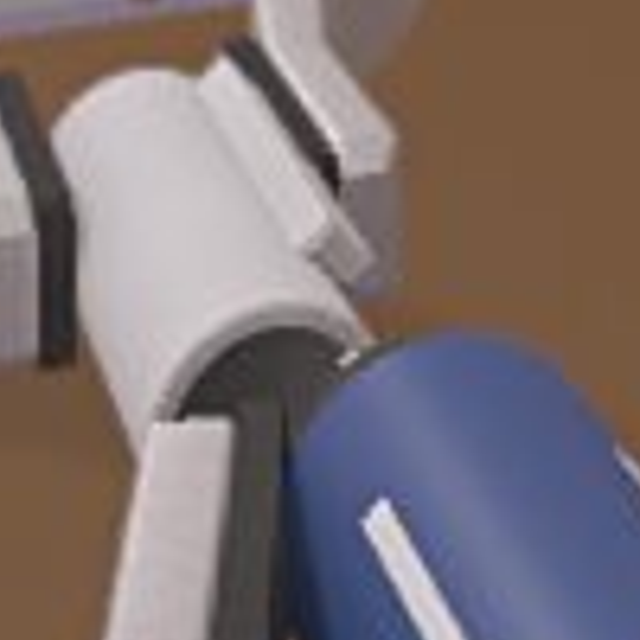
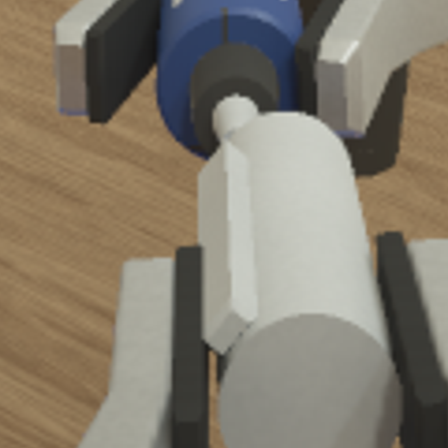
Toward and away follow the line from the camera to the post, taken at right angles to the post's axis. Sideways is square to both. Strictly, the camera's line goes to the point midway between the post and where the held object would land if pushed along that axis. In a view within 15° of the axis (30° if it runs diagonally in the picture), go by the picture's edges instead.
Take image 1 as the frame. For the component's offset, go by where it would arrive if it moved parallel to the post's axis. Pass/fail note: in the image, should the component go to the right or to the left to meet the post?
To the right
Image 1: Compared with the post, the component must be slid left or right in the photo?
Right
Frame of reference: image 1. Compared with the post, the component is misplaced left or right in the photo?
Left
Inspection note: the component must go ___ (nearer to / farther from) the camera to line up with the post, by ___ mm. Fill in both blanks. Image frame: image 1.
Nearer to, 0.7 mm
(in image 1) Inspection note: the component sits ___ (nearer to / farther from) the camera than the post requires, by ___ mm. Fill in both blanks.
Farther from, 0.7 mm
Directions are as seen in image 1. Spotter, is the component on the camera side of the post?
No
